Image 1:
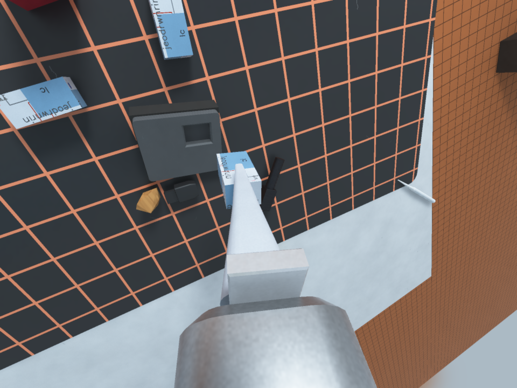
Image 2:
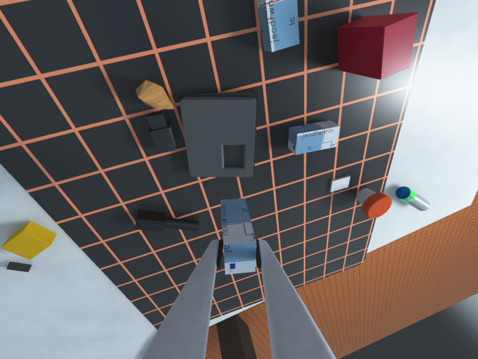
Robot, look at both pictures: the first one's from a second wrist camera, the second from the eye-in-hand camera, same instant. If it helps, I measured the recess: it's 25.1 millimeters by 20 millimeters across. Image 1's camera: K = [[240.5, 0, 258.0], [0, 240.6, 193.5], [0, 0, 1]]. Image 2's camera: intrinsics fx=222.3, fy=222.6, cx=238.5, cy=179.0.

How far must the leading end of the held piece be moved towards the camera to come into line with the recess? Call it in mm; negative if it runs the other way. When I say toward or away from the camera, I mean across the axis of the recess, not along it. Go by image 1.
4.8
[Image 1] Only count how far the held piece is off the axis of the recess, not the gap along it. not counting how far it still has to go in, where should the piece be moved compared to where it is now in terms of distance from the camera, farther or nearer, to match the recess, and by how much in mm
nearer, 4.8 mm
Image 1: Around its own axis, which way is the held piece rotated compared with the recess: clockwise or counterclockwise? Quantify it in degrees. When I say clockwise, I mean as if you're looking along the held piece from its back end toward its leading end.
0°
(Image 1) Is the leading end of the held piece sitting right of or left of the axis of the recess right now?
right
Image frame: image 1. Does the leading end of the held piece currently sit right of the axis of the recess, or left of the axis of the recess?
right
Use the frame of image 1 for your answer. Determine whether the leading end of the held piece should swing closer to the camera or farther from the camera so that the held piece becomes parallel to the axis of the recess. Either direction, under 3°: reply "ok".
closer
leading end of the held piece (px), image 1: [232, 163]
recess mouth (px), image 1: [198, 134]
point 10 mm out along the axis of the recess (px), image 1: [199, 139]
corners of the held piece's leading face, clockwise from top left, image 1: [216, 153], [246, 151], [246, 171], [218, 174]
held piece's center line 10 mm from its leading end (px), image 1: [234, 168]
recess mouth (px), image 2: [233, 157]
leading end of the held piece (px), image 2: [233, 212]
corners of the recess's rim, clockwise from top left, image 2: [222, 145], [243, 145], [243, 168], [223, 168]
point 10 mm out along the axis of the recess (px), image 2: [233, 162]
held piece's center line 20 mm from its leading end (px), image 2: [235, 227]
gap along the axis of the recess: 60.2 mm
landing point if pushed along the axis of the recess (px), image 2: [234, 172]
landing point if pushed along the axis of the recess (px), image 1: [214, 132]
